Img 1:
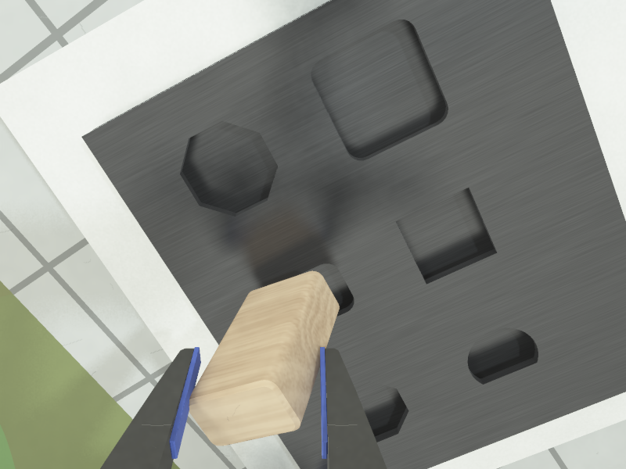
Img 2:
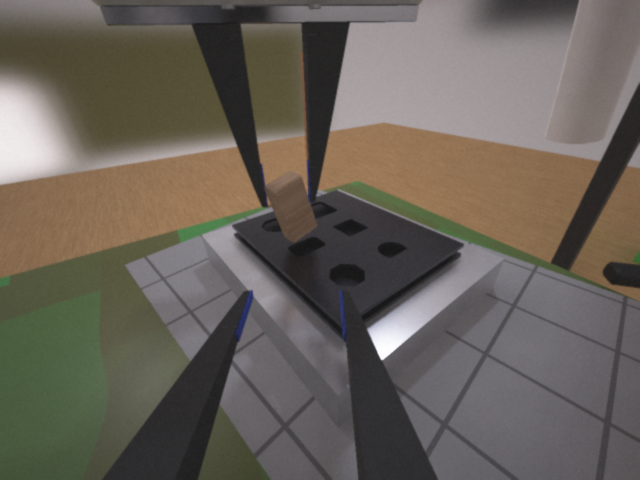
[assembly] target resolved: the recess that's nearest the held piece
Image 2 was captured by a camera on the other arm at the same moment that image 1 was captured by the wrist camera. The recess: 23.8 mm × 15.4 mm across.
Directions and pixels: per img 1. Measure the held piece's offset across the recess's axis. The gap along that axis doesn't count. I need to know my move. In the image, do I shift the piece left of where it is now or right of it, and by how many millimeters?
Right of it, 2.9 mm
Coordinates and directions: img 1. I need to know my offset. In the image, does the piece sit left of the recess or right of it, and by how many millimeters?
Left of it, 2.9 mm
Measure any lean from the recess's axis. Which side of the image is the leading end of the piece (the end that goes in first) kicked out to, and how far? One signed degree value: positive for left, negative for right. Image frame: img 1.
-13.0°
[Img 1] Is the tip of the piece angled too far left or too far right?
Too far right
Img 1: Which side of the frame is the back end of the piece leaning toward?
Left
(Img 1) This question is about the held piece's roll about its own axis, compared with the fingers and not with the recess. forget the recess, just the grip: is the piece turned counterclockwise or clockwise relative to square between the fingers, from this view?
counterclockwise
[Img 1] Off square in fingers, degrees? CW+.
-28.2°
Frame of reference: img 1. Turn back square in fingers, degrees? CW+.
+28.2°
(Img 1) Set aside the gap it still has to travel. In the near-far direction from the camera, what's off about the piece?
It's too near the camera.
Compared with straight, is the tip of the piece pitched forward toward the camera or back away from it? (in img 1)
The tip is pitched forward toward the camera.
